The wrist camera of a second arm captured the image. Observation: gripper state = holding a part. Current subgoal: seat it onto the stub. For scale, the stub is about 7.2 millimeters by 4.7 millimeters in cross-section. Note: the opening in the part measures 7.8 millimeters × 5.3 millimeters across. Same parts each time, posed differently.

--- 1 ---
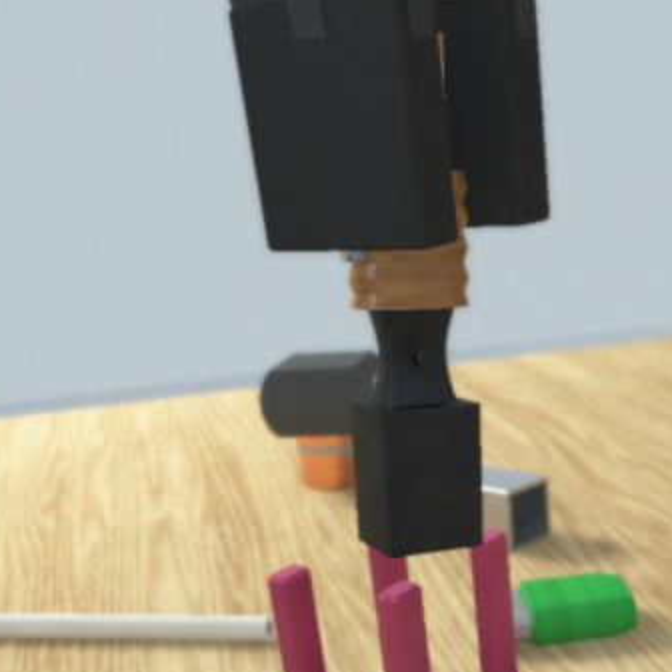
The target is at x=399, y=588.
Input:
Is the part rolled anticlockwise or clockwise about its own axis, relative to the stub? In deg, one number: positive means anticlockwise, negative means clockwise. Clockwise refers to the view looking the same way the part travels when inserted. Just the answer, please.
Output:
-31

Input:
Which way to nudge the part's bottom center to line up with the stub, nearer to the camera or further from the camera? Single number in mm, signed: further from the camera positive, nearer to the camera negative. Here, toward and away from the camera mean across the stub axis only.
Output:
-0.9

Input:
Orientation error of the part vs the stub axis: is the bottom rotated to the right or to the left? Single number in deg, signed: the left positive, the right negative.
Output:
4

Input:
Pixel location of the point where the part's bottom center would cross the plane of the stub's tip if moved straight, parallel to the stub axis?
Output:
x=425, y=583

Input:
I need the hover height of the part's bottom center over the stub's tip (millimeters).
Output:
6.4

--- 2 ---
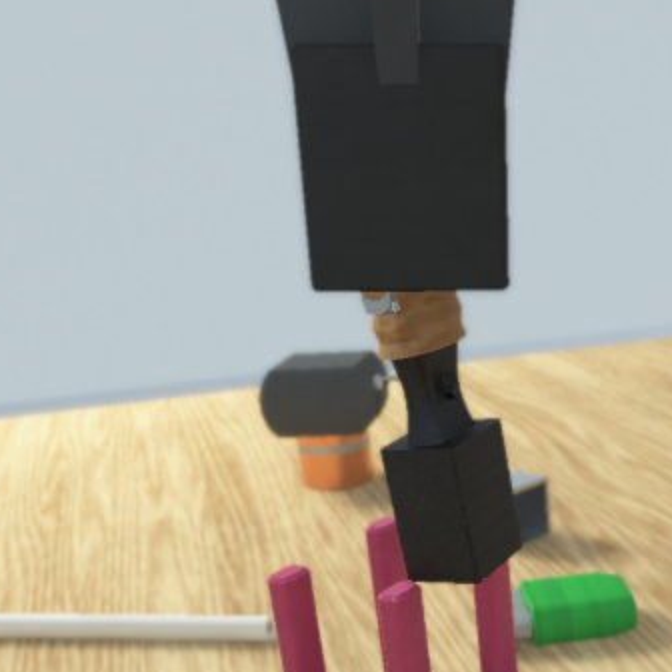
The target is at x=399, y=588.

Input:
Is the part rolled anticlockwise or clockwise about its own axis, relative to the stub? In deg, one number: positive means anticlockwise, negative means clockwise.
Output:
3

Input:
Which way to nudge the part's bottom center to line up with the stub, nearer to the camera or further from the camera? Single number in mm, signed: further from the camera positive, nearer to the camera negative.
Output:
-4.8

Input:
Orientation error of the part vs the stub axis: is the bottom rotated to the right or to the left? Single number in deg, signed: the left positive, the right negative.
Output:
-5

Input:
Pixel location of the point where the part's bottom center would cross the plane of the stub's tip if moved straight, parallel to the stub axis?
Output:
x=467, y=570

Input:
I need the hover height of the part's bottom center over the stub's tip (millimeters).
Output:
1.0

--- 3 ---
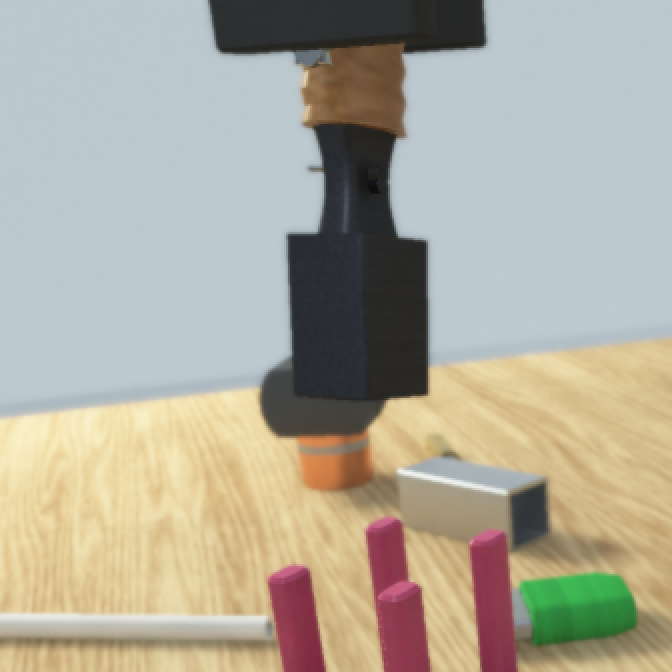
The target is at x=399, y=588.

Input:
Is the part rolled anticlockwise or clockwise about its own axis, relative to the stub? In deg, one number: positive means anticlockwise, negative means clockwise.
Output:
1

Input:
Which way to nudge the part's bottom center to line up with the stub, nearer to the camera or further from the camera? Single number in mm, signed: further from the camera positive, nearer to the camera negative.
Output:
0.7

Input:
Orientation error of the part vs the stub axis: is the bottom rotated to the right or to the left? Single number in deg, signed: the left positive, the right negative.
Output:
6

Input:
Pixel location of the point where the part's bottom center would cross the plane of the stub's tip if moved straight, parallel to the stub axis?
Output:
x=388, y=591

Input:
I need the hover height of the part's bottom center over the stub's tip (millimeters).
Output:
29.0

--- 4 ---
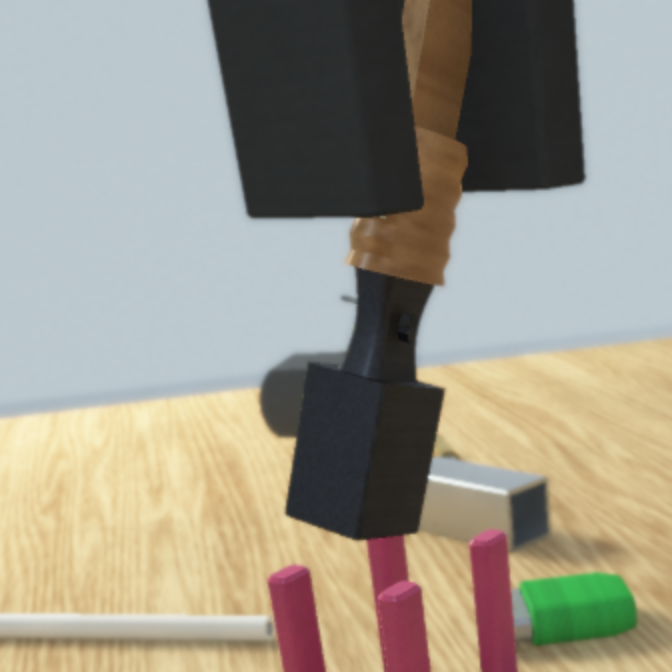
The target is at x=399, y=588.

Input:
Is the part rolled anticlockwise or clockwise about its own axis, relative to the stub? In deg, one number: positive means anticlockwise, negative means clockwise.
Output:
1

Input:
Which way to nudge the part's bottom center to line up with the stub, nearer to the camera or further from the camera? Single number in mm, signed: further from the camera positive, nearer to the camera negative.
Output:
7.8

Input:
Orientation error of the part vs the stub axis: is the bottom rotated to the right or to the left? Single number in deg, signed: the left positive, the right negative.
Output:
17

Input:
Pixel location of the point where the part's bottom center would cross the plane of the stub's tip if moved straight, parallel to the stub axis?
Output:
x=364, y=611

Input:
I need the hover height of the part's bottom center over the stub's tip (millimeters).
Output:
13.0

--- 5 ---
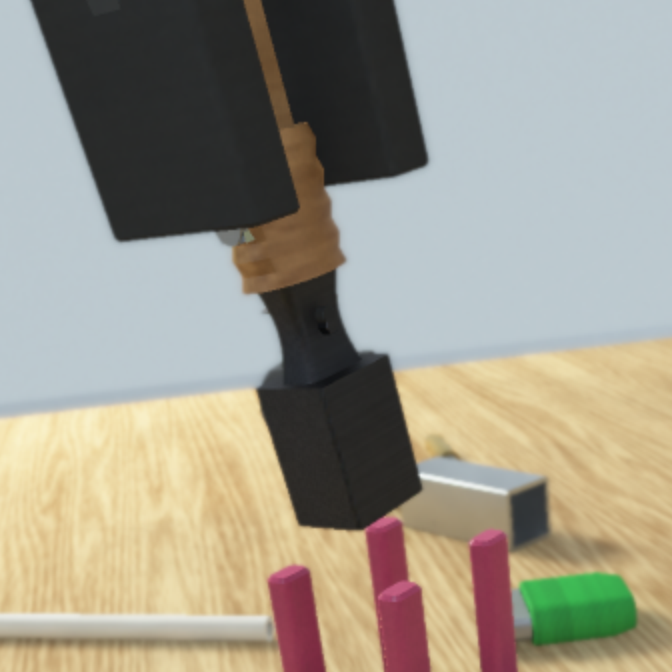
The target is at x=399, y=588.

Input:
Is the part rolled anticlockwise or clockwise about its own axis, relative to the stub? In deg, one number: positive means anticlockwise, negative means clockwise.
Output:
-4

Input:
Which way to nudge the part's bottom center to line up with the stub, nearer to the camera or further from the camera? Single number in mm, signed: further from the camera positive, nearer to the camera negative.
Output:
-2.8

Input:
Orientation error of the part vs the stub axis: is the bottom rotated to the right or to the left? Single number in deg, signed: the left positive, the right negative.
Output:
-8

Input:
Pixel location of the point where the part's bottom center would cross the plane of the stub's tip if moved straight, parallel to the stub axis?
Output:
x=372, y=584

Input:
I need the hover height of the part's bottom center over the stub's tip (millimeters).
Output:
12.1

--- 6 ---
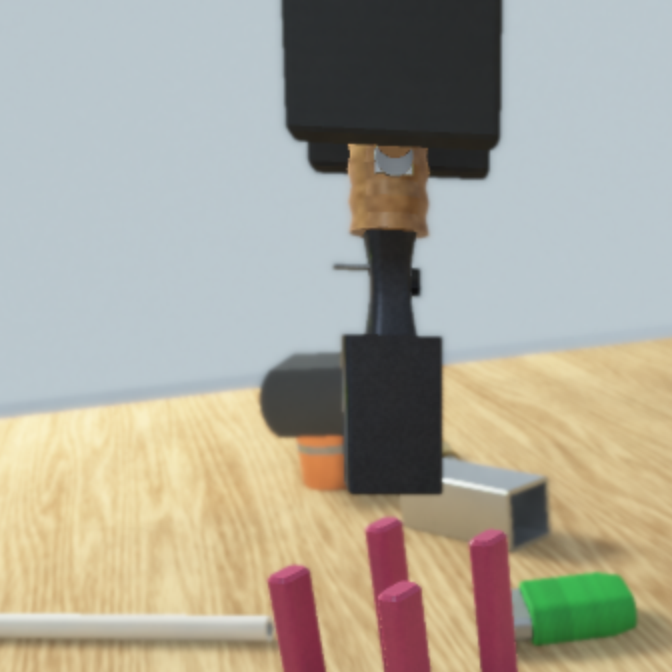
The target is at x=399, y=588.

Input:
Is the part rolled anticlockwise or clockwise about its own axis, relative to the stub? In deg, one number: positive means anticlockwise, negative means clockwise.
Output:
41

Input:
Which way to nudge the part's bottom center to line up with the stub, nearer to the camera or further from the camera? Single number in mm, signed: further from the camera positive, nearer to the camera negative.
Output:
4.8

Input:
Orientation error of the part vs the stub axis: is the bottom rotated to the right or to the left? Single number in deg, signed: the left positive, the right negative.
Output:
6

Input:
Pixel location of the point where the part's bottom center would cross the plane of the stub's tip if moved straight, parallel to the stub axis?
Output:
x=405, y=599

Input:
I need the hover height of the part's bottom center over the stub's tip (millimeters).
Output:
16.7

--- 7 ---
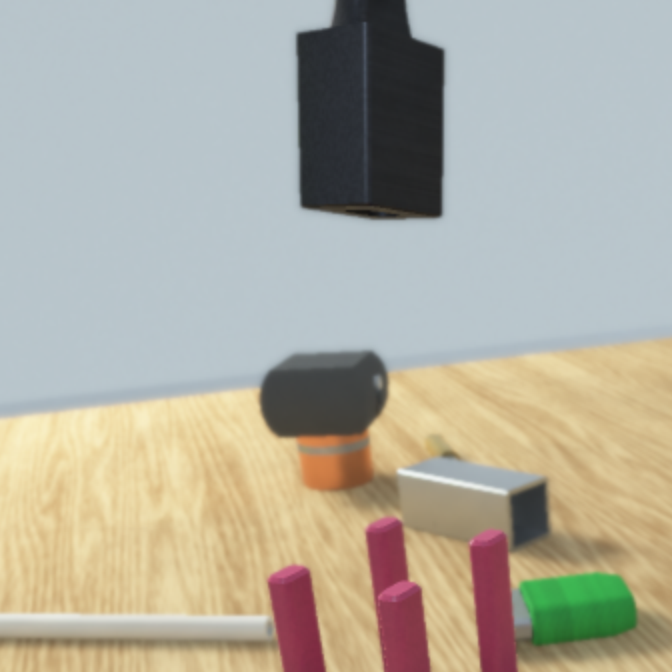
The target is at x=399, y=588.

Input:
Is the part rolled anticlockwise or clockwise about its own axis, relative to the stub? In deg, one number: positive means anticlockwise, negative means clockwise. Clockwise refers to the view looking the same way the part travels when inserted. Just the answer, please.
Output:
-6

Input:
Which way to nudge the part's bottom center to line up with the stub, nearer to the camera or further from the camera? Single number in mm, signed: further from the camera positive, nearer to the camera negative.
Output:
-4.0

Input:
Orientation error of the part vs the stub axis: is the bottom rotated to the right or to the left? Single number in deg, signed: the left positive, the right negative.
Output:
7

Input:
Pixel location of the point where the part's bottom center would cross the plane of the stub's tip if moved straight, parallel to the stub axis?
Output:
x=415, y=577

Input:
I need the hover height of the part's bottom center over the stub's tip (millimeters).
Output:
51.9

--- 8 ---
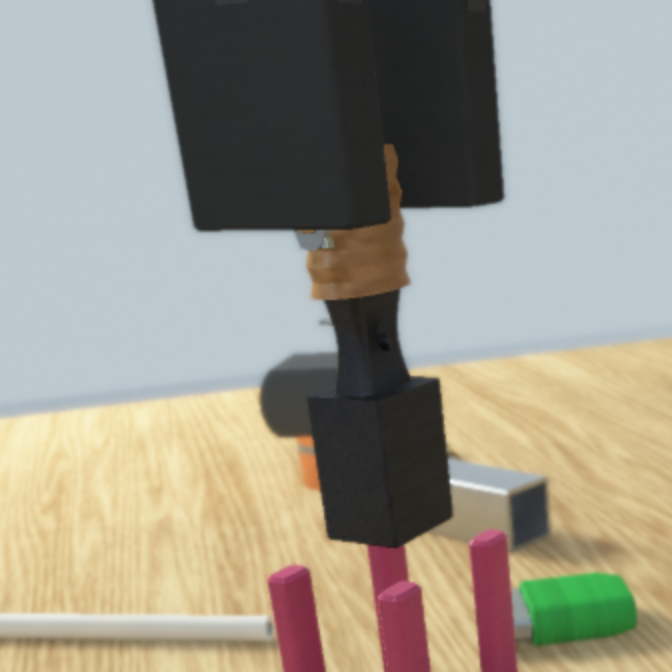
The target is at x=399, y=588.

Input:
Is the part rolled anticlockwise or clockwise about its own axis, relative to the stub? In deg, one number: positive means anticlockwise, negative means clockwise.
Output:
0

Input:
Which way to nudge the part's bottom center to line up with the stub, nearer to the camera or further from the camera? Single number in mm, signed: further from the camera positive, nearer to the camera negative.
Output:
0.0

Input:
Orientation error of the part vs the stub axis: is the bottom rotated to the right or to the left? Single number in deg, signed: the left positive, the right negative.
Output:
0

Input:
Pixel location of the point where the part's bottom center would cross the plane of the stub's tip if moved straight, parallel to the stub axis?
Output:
x=399, y=588

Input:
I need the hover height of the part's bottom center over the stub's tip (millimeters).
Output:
9.4
